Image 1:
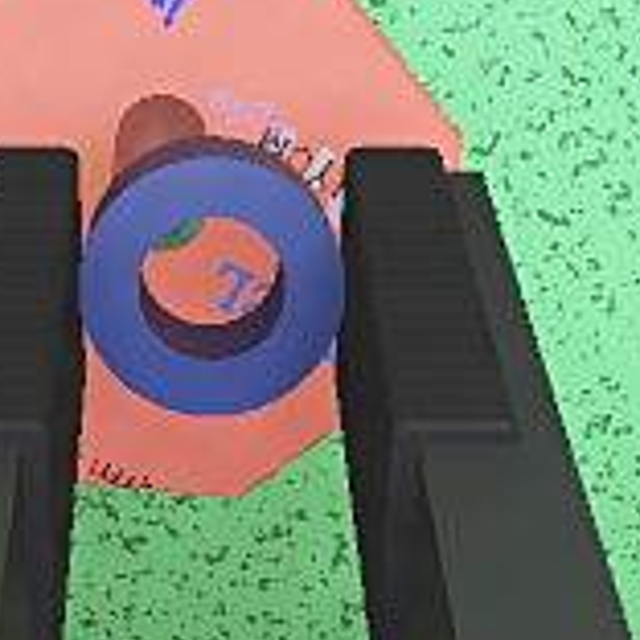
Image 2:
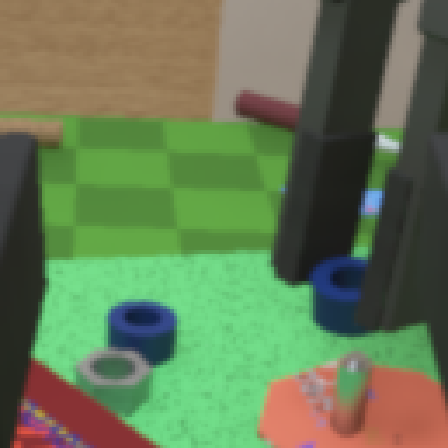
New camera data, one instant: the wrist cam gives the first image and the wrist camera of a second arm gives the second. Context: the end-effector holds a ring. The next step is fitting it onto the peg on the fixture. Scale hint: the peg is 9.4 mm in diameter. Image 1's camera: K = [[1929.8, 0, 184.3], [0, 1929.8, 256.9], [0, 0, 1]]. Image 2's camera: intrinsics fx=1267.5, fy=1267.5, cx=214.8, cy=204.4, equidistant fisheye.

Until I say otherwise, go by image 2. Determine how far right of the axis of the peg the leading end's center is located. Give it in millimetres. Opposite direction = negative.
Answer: -3
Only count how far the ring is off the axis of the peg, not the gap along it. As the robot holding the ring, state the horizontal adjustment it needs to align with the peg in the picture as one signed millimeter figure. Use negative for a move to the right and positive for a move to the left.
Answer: -3 mm
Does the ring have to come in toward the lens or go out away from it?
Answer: in
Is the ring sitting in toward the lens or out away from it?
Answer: out
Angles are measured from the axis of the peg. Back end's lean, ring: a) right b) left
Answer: b
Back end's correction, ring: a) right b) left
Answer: a
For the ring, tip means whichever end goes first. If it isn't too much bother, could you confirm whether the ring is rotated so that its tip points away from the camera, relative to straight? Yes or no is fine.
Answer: Yes
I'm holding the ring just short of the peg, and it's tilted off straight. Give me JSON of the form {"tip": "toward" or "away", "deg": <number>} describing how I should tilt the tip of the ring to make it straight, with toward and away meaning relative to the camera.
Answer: {"tip": "toward", "deg": 6}
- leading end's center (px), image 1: (209, 257)
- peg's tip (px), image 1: (158, 212)
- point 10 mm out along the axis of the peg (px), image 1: (156, 250)
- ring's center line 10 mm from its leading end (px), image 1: (211, 284)
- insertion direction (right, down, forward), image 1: [0.00, -0.36, 0.93]
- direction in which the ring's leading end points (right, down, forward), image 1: [-0.01, -0.22, 0.98]
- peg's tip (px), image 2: (357, 356)
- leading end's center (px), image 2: (351, 315)
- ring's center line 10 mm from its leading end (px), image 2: (351, 283)
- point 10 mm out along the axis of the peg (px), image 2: (361, 324)
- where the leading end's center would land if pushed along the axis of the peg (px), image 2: (346, 348)
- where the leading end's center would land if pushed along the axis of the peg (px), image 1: (208, 217)
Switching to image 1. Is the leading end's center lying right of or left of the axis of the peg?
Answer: right
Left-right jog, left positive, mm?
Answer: 5 mm
